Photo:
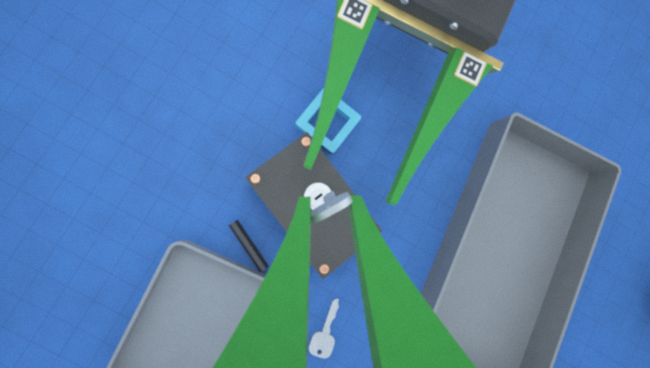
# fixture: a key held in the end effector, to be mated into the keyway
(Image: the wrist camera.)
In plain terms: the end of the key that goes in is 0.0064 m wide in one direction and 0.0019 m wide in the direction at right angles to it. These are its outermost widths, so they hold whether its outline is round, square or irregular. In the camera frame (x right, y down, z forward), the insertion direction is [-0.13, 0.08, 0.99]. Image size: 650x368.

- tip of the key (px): (328, 194)
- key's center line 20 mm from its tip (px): (329, 200)
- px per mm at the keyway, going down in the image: 1.4
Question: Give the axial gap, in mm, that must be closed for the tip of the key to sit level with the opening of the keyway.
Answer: Hard to tell when looking along the axis: about 45 to 72 mm. A look from the side would help.
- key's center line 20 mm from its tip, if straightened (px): (334, 192)
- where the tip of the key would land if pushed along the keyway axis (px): (315, 199)
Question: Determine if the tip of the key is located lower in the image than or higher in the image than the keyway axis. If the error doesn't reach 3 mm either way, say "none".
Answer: none
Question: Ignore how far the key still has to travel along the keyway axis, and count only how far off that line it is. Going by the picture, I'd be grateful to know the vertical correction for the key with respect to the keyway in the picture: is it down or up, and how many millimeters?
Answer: Up, 1.8 mm
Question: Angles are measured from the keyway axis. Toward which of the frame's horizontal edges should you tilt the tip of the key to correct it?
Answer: Toward the bottom edge
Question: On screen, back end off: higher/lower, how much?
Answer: Lower, 11°
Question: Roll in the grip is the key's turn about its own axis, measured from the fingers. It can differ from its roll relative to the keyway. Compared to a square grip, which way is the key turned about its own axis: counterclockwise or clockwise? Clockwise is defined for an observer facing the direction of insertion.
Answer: counterclockwise
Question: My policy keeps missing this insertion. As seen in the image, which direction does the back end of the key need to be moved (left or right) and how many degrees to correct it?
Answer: Right, 6 degrees
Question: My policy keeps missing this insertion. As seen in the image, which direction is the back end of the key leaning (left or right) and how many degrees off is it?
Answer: Left, 6 degrees
